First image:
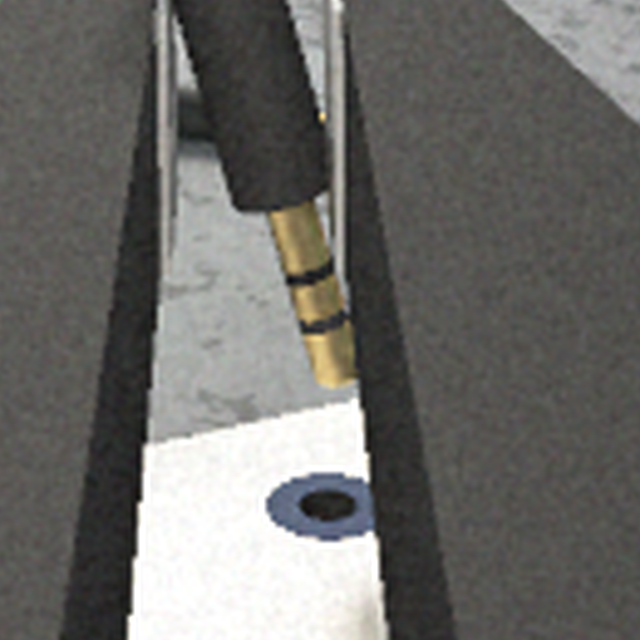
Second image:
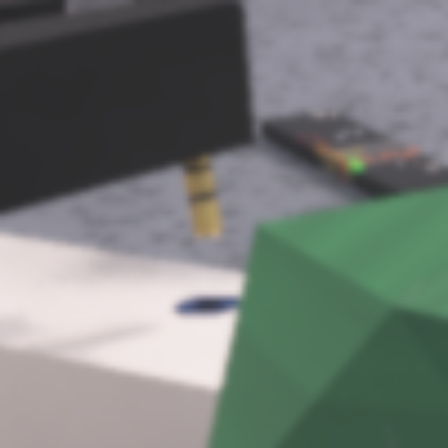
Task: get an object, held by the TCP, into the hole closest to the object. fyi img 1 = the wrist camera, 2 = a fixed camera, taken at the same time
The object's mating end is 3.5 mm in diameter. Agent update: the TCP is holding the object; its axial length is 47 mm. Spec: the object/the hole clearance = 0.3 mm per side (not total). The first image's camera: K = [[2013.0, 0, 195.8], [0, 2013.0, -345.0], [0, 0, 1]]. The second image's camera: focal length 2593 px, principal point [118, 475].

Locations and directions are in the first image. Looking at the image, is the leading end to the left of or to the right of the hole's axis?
right
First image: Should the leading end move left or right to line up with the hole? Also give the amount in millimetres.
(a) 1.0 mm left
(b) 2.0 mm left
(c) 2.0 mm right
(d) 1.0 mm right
a
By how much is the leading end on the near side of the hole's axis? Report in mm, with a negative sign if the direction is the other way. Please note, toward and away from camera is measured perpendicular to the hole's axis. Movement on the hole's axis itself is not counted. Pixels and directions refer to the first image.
-0.6
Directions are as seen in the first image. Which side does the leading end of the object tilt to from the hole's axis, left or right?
right
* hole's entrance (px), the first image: [328, 505]
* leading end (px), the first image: [340, 378]
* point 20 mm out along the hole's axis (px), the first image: [325, 228]
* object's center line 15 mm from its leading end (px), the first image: [281, 175]
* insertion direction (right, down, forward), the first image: [0.02, 0.99, 0.12]
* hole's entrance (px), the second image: [208, 305]
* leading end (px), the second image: [209, 235]
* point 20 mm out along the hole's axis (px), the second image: [193, 146]
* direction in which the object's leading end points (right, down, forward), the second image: [0.18, 0.98, 0.10]
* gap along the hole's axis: 8.9 mm
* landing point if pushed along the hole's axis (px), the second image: [215, 306]
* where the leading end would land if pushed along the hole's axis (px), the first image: [341, 501]
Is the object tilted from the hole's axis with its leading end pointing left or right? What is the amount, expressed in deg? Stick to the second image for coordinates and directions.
5.1 degrees right
